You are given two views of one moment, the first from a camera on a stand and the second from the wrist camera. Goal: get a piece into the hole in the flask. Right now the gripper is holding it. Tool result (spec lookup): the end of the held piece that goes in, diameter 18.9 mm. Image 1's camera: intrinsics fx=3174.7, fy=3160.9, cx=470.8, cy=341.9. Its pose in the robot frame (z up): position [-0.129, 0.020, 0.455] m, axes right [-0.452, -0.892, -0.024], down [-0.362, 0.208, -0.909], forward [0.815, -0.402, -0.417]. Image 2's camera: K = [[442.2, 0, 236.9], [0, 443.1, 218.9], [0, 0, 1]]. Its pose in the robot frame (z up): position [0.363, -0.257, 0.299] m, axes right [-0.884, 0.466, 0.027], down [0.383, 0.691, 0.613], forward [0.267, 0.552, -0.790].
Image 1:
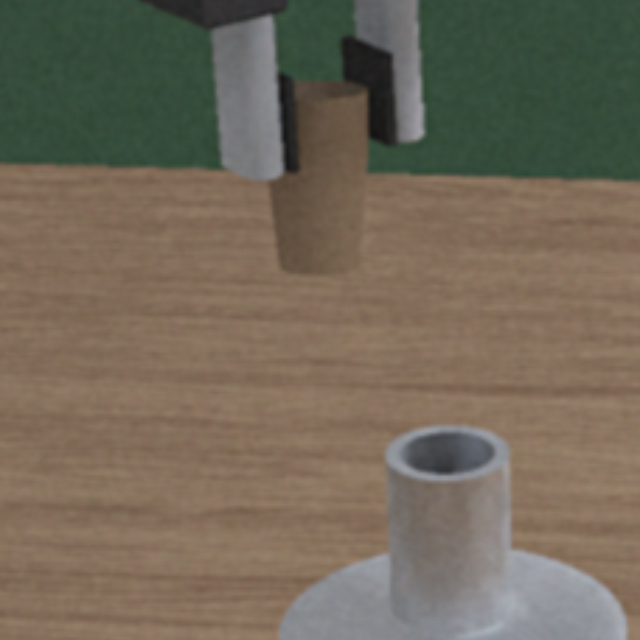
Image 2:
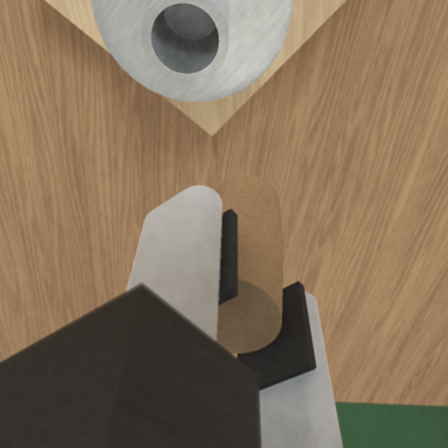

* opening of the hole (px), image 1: (447, 452)
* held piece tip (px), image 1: (319, 266)
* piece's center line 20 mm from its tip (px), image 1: (317, 164)
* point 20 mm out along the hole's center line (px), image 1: (444, 363)
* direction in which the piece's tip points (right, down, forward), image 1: [0.01, 0.96, 0.26]
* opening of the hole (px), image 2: (185, 40)
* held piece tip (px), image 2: (247, 202)
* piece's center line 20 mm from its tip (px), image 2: (235, 260)
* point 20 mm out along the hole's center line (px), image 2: (180, 63)
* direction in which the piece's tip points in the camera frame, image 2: [0.14, -0.60, 0.79]
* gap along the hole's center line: 49 mm
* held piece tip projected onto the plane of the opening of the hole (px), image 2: (240, 113)
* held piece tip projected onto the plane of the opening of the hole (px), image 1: (330, 490)
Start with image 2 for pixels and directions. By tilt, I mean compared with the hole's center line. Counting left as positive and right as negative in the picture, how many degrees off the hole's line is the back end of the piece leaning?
9°
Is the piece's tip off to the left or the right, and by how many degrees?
The right, 9°
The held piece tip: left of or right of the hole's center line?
right
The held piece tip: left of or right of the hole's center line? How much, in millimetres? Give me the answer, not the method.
17 mm right
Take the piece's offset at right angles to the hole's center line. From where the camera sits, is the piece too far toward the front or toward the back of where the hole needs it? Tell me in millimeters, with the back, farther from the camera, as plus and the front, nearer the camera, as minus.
+22 mm
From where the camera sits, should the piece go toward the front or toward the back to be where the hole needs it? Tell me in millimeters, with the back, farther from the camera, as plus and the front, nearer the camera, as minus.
-22 mm
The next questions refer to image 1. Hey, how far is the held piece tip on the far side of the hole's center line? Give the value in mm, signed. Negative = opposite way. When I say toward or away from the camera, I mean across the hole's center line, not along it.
-15
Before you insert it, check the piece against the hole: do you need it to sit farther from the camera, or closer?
Farther
